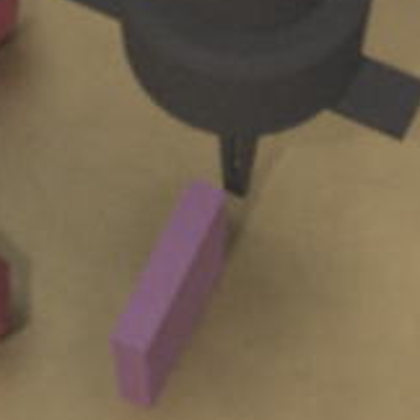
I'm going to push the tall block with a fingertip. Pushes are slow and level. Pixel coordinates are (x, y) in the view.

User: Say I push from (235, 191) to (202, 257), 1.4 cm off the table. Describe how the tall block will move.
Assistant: It slides along with almost no turn.
